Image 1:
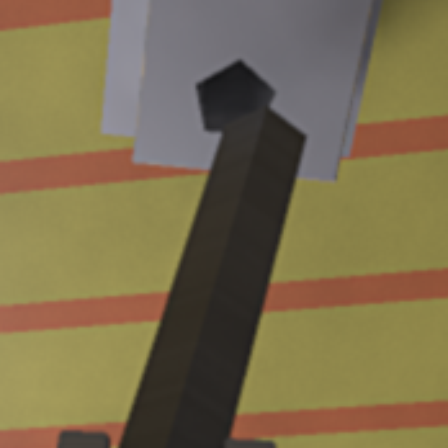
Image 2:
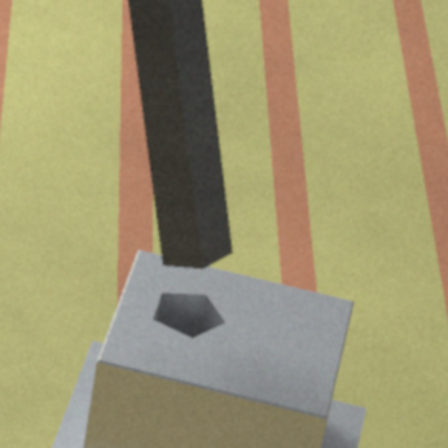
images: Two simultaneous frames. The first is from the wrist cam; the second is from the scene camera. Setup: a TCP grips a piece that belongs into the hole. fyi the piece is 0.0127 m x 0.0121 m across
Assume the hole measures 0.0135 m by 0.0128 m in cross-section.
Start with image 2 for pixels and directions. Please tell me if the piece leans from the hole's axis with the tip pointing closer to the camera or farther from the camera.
Closer

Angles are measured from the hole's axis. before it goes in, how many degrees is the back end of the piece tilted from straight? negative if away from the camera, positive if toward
-12°

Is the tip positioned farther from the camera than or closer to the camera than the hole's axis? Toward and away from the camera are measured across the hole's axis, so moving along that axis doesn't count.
Closer

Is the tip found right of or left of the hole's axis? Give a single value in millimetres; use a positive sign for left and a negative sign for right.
0.5

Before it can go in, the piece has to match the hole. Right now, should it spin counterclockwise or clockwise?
clockwise

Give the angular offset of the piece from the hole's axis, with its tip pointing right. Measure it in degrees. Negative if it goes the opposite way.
16

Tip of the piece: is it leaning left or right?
Right.
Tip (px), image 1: [264, 141]
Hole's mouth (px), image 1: [234, 100]
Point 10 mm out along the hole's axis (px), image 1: [235, 122]
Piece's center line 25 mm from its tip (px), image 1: [232, 250]
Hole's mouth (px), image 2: [187, 313]
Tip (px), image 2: [195, 255]
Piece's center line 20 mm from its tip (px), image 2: [182, 150]
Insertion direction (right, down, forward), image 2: [-0.10, 0.82, 0.56]
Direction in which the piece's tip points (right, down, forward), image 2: [0.14, 0.93, 0.34]
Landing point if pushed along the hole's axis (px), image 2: [182, 327]
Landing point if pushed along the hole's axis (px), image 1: [259, 104]

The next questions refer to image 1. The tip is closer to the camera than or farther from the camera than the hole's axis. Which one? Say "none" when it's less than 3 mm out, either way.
none

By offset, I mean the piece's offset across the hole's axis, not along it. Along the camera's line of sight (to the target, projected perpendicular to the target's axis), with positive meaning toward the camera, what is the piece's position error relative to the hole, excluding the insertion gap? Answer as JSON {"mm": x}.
{"mm": -1.2}
